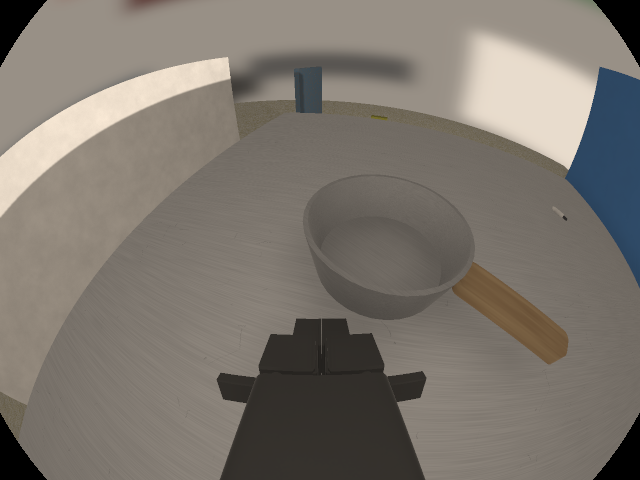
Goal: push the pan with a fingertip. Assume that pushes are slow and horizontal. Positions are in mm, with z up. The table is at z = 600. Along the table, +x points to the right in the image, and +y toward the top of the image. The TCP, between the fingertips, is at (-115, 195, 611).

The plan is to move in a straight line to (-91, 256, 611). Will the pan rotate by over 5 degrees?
Yes

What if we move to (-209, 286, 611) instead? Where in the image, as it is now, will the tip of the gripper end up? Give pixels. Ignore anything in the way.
(218, 231)
